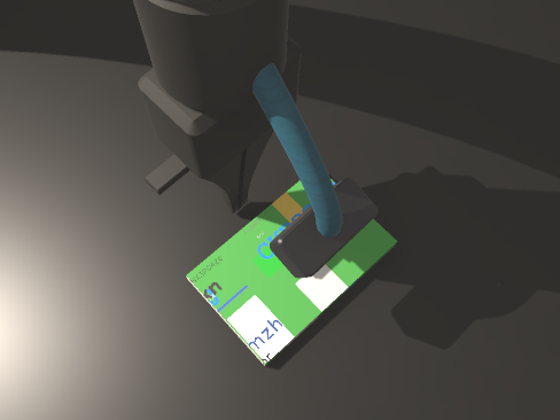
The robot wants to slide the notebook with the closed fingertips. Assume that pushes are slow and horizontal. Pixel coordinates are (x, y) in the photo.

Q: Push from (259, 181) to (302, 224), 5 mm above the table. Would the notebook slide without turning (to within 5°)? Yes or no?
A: No
